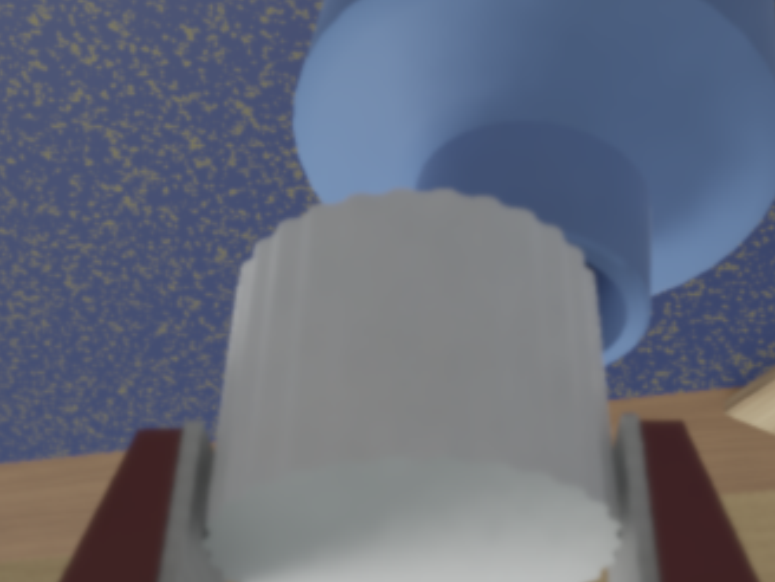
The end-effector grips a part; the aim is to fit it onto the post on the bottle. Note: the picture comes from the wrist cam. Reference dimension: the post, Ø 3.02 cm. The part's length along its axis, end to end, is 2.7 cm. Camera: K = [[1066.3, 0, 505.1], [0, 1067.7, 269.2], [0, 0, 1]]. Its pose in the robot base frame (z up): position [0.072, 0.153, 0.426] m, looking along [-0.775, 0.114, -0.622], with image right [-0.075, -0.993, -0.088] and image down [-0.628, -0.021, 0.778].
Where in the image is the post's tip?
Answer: [522, 312]

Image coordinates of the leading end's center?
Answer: [419, 305]

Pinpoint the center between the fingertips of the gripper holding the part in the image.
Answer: [417, 460]

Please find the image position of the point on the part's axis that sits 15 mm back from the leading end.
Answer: [417, 432]

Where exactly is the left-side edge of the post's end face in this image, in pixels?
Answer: [400, 296]

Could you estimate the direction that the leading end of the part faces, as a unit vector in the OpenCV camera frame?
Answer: [-0.04, -0.80, 0.60]

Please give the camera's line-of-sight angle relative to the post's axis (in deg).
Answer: 54

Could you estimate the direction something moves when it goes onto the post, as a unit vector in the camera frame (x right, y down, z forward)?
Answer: [0.09, -0.78, 0.62]

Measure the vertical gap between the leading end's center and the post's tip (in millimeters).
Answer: 8.4

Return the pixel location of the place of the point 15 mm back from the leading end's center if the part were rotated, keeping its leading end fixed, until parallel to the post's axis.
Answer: [397, 430]

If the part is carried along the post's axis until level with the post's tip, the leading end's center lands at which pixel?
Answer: [429, 244]

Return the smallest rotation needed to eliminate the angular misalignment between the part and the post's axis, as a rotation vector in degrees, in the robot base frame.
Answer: [-7, 2, 0]

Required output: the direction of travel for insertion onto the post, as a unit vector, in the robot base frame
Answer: [0.00, 0.00, -1.00]

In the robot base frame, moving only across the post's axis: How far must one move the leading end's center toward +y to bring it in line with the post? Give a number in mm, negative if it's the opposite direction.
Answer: -9.4

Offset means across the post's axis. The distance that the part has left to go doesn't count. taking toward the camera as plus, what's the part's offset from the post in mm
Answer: +10.3 mm

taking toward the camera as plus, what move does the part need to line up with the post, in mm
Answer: -10.3 mm

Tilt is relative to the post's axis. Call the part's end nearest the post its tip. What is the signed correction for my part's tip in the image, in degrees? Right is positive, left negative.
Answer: 7°

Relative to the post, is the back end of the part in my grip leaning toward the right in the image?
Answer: Yes

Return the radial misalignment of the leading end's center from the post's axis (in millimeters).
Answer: 15.4
